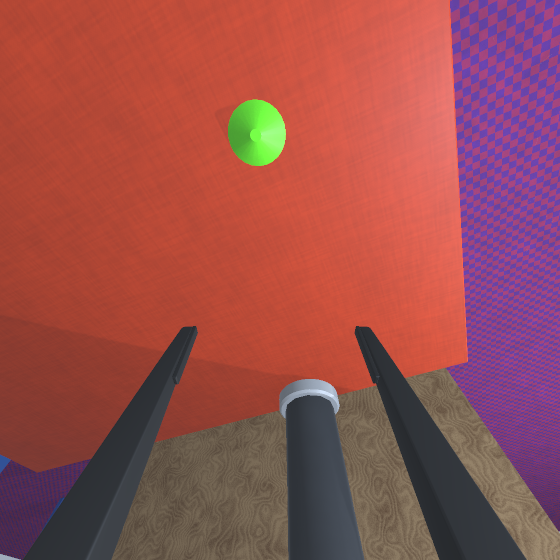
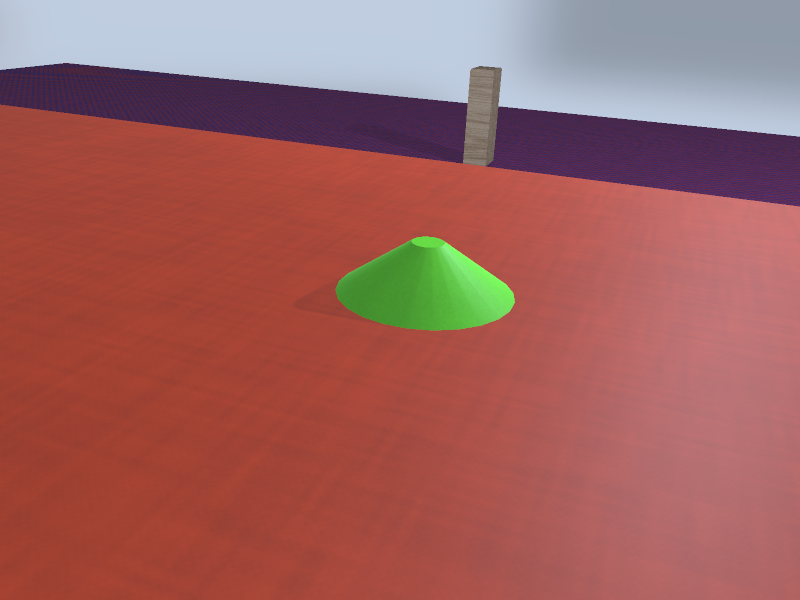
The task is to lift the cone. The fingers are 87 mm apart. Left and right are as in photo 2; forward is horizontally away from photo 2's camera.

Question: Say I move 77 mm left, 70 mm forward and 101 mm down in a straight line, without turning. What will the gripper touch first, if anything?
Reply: Nothing
